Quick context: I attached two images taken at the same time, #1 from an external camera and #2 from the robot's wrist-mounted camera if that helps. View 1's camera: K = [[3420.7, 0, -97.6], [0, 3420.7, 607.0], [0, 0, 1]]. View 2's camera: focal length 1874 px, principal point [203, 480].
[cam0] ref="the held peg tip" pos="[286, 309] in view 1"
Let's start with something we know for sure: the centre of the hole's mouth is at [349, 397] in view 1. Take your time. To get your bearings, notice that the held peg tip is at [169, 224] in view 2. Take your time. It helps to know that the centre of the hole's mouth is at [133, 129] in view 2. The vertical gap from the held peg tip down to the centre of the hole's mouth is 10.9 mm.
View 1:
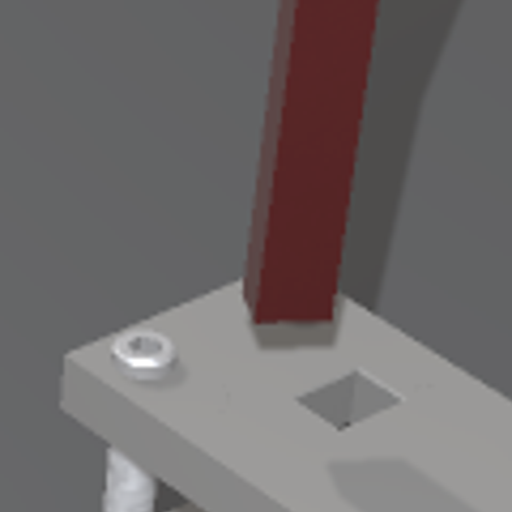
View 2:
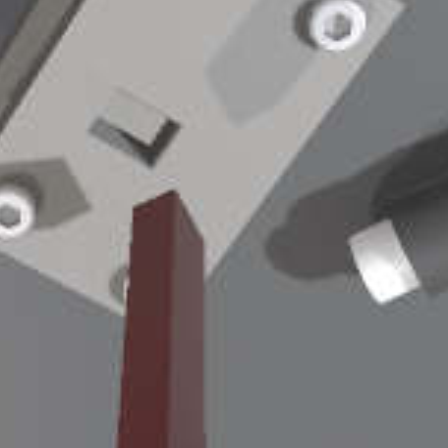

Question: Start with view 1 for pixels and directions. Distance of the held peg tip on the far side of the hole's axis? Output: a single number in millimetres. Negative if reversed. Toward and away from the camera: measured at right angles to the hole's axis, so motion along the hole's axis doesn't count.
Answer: -3
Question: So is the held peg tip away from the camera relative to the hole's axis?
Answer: No
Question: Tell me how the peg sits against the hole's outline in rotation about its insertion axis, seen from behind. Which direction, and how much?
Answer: Clockwise, 30.9 degrees
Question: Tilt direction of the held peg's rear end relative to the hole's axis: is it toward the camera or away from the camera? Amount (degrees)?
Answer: 2.2° away
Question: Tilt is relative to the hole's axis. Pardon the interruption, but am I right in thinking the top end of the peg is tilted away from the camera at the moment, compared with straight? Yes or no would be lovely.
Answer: Yes
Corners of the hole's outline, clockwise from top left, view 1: [294, 397], [357, 368], [403, 398], [340, 427]
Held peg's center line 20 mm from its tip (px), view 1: [312, 120]
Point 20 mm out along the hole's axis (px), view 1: [375, 221]
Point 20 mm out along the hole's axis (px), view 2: [134, 209]
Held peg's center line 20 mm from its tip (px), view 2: [166, 313]
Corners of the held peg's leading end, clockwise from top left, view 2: [132, 206], [175, 187], [205, 241], [163, 259]
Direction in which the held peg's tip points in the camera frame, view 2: [0.00, -0.58, 0.82]
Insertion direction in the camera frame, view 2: [-0.04, -0.58, 0.82]
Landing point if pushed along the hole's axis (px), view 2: [167, 180]
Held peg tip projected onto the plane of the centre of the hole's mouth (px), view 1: [274, 404]
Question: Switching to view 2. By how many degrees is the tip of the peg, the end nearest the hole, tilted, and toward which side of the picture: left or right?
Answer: 2.2° to the right
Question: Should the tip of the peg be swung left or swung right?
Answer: It should be swung left.
